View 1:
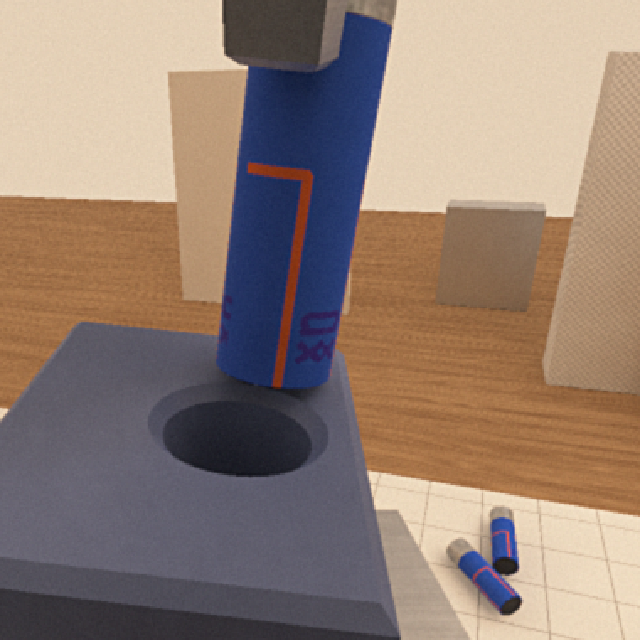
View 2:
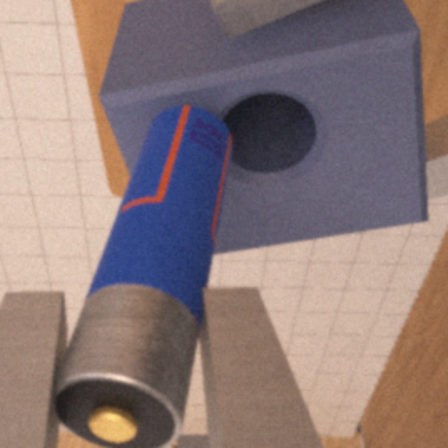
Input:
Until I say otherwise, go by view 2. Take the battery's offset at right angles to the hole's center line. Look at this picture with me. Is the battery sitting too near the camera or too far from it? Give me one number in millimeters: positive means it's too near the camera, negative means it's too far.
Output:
+1 mm
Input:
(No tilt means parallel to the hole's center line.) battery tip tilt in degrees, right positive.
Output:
7
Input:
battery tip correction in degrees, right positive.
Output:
-7
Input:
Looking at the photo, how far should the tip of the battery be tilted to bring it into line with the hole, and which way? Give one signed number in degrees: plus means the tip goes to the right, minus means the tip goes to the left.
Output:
-7°
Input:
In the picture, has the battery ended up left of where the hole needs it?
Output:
Yes
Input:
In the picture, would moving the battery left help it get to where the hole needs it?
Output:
No
